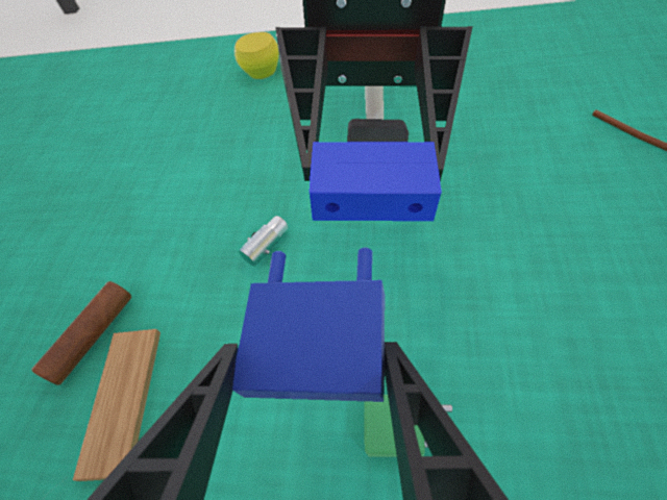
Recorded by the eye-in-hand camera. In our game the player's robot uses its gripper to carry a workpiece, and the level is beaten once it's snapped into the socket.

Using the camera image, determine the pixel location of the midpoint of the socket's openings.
(373, 207)

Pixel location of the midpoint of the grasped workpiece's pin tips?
(321, 252)

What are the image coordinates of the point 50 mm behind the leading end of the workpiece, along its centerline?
(307, 389)

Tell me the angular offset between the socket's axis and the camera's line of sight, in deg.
49.6°

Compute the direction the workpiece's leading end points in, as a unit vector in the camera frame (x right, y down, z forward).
[0.07, -0.85, 0.52]

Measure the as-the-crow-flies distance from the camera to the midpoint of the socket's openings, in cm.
16.7 cm

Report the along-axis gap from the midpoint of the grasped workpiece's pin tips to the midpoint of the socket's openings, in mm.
20.7 mm

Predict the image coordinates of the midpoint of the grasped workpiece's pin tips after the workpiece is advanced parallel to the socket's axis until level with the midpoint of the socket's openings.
(323, 209)

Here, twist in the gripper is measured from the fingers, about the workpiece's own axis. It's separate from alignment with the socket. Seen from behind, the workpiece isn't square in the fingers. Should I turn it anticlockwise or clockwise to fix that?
clockwise

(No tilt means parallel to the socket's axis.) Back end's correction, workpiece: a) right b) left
a

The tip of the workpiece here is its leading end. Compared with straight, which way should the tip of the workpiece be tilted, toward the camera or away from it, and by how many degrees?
Away from the camera, 3.2°

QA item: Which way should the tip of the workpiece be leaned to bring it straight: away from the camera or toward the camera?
The tip should be leaned 3.2° away from the camera.

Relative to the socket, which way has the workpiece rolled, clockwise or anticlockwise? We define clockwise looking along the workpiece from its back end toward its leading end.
Anticlockwise

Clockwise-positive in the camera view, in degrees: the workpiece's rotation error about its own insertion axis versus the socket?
-9.1°

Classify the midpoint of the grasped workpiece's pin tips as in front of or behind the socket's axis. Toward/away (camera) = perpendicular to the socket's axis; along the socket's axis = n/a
Behind

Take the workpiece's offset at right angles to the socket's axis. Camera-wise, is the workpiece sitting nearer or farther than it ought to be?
farther

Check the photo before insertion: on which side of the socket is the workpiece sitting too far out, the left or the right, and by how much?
The left, 19.8 mm

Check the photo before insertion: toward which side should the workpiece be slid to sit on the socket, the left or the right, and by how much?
The right, 19.8 mm

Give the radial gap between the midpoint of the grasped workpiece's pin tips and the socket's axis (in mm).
19.9 mm
